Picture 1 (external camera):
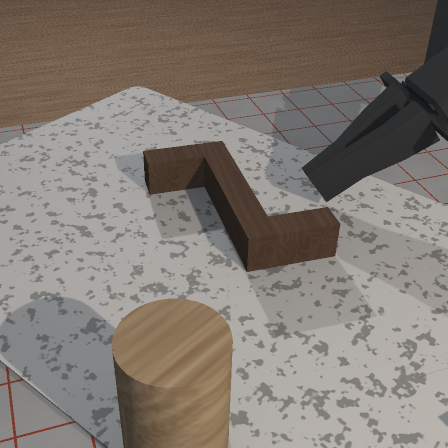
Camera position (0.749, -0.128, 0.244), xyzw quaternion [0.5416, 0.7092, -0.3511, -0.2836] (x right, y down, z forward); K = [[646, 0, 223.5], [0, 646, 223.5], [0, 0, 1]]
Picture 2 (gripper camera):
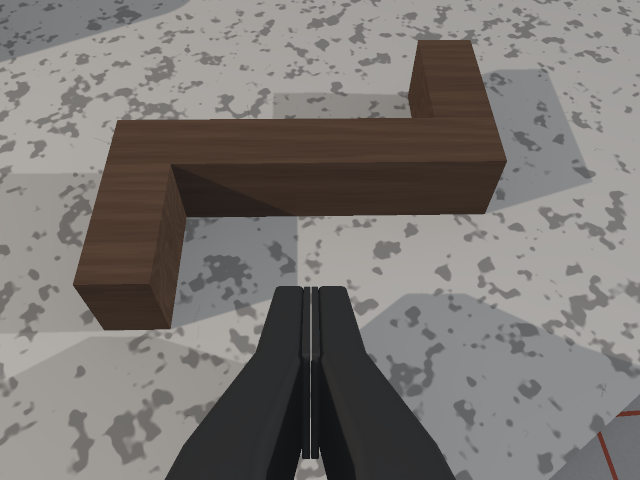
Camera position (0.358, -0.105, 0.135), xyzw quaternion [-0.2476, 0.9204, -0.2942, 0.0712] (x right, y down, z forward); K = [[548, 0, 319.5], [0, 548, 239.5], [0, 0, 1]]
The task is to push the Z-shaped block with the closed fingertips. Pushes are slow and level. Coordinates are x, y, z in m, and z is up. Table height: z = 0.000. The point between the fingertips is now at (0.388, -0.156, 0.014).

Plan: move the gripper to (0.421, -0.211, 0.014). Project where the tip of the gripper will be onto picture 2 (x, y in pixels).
(308, 142)

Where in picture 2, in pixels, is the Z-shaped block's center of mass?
(307, 168)

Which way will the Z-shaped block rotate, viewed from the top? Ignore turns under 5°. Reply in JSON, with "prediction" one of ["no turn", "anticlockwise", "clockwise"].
{"prediction": "no turn"}
